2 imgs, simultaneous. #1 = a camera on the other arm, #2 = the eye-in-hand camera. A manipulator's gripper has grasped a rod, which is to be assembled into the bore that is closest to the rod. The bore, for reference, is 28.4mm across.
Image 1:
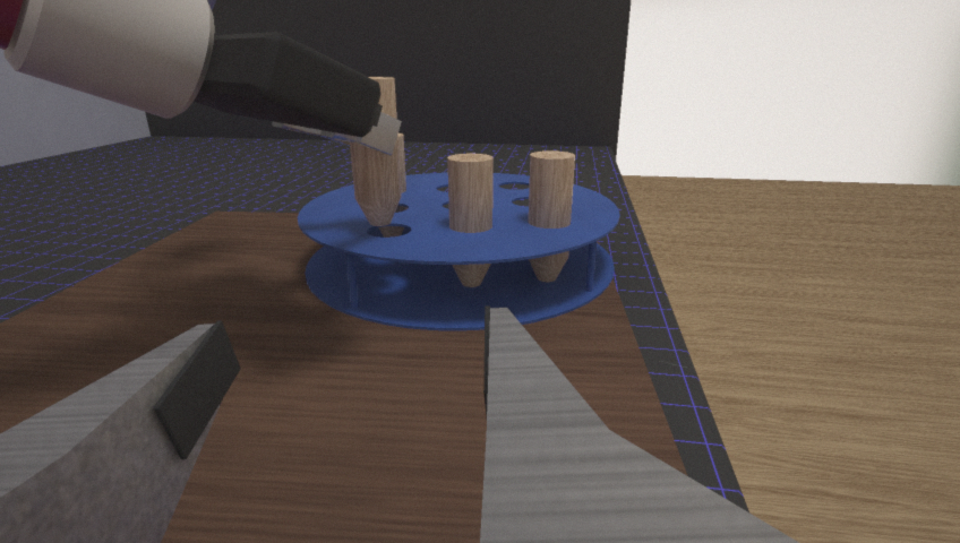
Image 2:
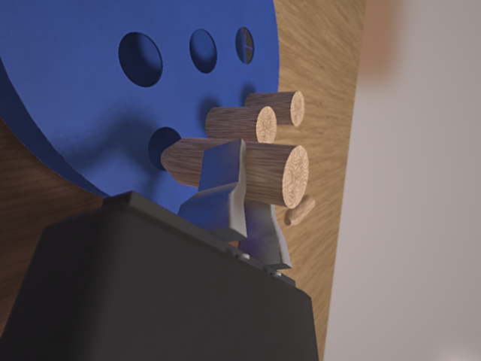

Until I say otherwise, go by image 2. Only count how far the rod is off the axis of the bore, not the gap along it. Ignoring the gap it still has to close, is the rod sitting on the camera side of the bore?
Yes
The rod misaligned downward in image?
Yes
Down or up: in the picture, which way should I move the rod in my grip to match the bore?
up
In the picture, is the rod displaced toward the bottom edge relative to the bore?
Yes
